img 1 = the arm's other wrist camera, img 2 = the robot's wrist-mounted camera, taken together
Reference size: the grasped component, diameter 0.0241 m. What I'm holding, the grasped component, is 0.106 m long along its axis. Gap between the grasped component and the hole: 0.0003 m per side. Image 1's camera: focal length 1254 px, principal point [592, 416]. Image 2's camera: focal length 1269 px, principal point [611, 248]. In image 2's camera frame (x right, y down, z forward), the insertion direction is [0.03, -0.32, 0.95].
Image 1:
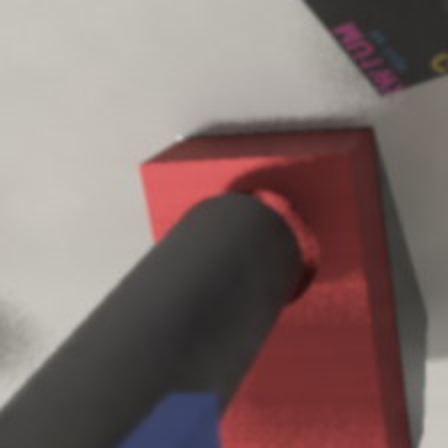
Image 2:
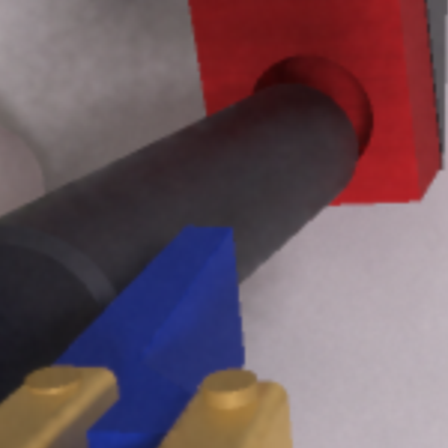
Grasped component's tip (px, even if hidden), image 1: [239, 253]
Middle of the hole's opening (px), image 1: [256, 251]
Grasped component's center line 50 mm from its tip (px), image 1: [162, 358]
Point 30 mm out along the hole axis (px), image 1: [213, 298]
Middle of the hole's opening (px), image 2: [310, 117]
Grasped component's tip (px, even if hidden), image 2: [297, 145]
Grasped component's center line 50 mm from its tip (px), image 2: [201, 210]
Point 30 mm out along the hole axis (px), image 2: [267, 155]
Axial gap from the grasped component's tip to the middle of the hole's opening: 11.4 mm
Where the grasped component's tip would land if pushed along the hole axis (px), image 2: [312, 131]
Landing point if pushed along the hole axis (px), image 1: [254, 237]

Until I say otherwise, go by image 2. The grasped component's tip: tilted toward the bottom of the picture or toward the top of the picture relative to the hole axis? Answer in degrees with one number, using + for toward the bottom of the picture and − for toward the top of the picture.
+2.9

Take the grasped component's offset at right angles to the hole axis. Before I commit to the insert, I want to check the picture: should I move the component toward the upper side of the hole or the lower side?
Move it toward the upper side in the picture.

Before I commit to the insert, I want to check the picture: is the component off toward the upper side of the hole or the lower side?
It's off toward the lower side in the picture.

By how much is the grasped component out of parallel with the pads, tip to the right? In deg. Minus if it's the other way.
+2.1

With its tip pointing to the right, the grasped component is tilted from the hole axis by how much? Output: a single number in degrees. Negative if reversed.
+1.2

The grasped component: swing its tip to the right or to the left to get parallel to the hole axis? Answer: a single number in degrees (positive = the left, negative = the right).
+1.2

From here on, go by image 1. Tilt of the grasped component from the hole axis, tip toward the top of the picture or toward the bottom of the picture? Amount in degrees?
Up, 2.9°

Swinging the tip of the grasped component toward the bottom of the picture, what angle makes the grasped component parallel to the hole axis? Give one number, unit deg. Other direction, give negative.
+2.9
